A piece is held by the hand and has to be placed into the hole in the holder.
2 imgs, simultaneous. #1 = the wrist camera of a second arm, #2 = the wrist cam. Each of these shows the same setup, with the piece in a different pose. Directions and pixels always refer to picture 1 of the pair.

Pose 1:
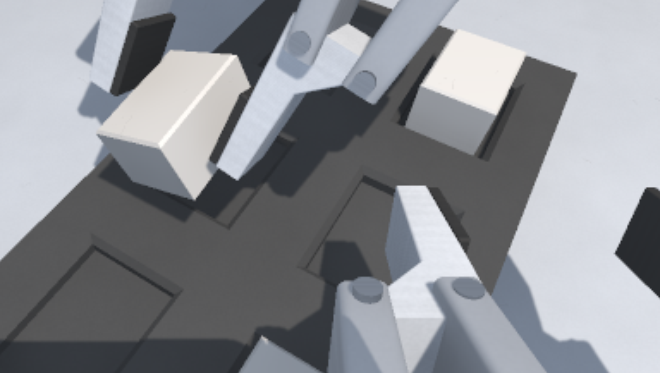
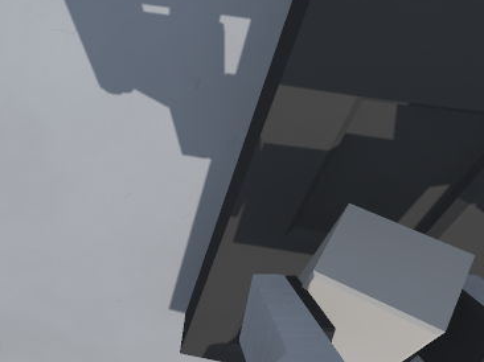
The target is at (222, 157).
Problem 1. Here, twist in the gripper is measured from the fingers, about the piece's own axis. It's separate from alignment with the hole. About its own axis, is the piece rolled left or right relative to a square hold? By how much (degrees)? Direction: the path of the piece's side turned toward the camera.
3° right

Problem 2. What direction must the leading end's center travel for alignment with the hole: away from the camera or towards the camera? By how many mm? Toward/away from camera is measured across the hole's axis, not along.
8.2 mm away

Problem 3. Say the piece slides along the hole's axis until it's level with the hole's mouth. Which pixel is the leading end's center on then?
(201, 180)

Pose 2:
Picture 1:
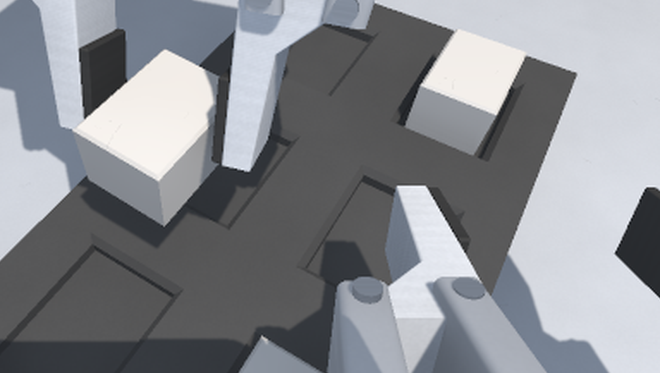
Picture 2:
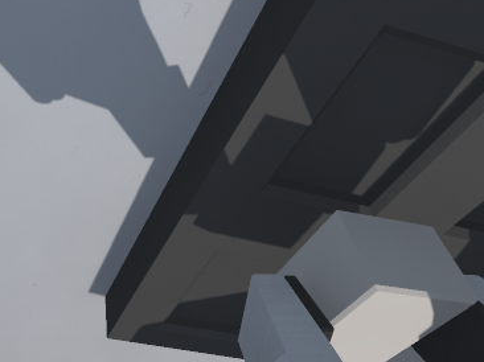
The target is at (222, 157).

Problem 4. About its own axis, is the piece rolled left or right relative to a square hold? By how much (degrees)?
16° left

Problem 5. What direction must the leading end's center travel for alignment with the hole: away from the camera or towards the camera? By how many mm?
15.5 mm away

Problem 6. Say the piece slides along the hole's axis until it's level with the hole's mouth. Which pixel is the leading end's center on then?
(175, 203)

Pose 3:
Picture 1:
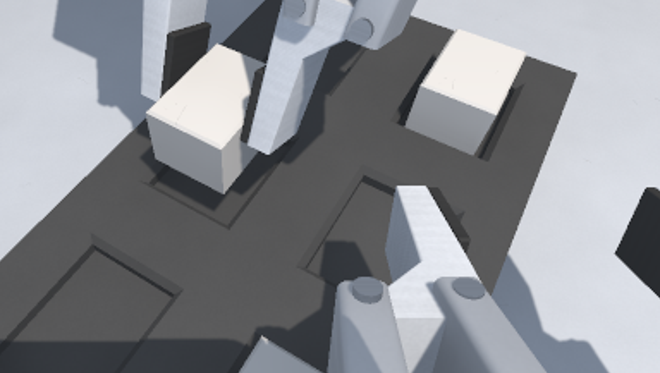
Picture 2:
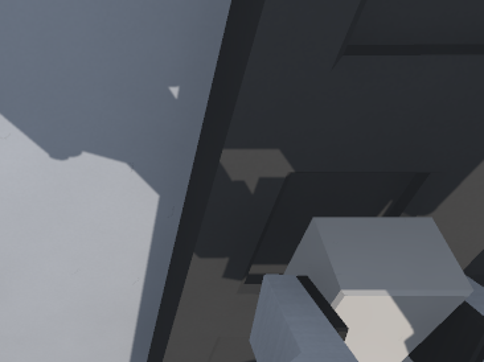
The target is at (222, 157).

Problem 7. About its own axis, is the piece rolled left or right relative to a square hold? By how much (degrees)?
0°

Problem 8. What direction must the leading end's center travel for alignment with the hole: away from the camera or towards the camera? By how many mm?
0.0 mm

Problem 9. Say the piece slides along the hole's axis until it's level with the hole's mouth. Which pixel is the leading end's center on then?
(222, 157)
